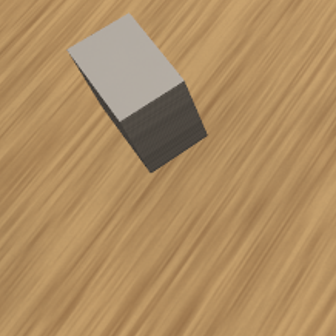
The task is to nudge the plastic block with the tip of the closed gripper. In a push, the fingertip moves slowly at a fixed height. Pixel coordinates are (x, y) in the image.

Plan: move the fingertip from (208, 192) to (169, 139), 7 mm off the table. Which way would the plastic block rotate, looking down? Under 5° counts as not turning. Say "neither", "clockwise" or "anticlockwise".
neither

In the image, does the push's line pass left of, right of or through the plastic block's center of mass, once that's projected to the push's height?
Through it

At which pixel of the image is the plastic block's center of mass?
(140, 94)

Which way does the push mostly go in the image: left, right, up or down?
up
